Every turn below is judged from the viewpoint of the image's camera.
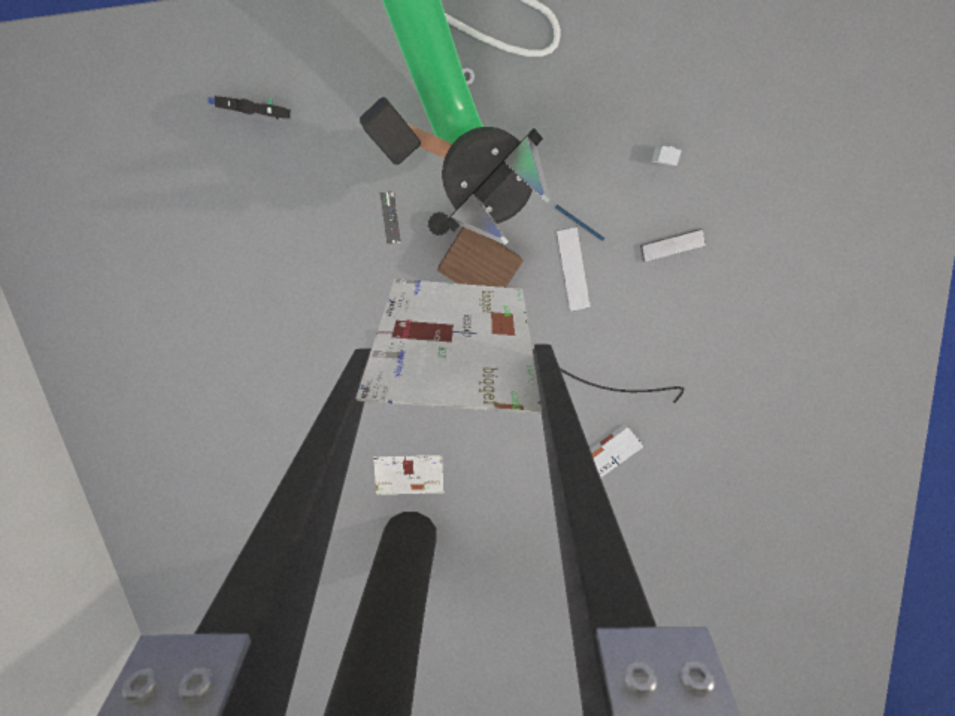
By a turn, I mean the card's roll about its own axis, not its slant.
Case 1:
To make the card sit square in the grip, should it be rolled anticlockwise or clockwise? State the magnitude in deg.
anticlockwise, 6.6°

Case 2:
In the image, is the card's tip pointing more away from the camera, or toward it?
away

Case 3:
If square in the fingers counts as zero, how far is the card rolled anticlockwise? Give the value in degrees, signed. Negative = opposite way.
-6.6
